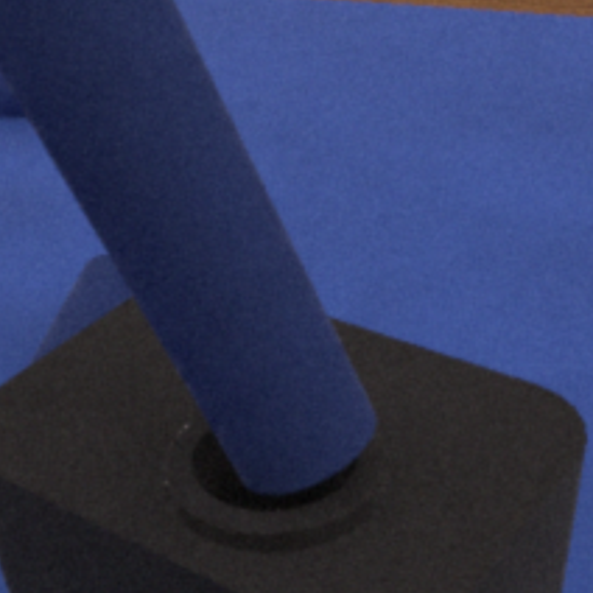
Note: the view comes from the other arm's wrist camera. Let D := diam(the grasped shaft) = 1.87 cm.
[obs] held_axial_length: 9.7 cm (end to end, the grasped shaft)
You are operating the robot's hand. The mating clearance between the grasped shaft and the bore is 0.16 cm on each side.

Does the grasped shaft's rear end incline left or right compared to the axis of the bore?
left

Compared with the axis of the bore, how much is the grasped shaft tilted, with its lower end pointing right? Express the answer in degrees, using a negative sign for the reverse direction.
21.8

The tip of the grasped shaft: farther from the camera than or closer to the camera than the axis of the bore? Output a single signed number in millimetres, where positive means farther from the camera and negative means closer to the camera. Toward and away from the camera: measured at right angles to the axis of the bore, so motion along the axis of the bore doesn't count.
-3.0

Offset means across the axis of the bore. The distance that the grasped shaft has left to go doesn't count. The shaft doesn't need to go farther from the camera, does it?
Yes, it does.

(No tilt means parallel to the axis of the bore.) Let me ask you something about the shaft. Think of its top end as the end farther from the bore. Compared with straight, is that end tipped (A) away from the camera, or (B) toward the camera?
A

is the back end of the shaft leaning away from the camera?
yes
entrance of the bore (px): (274, 455)
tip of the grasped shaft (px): (307, 445)
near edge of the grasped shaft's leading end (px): (308, 486)
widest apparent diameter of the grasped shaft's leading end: 148 px
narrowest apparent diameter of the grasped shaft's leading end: 72 px
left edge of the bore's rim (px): (191, 461)
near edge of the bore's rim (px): (277, 511)
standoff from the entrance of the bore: 3.8 mm
